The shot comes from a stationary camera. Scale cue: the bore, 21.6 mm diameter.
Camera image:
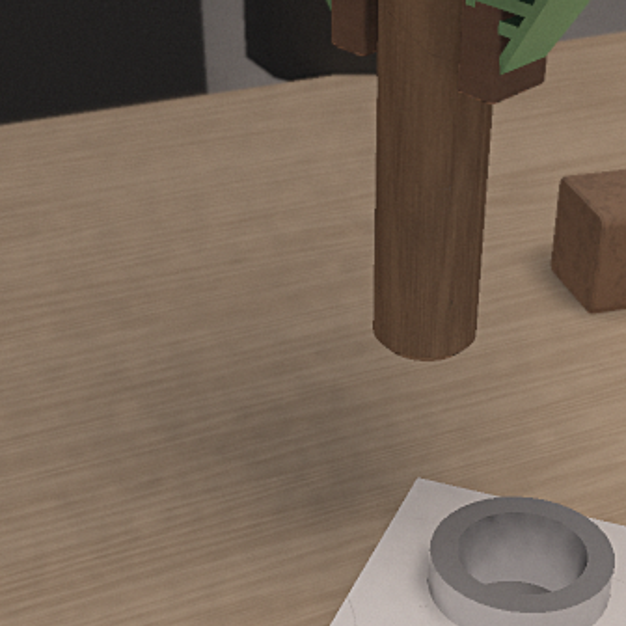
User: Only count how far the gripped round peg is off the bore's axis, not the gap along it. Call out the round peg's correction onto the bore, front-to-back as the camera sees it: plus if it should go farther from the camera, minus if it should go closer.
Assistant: -38.5 mm

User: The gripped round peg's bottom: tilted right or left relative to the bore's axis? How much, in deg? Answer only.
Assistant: 0 deg
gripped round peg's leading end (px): (424,339)
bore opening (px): (522,552)
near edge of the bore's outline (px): (521,594)
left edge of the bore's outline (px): (457,547)
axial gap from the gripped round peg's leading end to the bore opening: 15.6 mm
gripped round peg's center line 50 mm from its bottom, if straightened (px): (437,48)
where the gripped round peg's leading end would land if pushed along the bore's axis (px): (420,414)
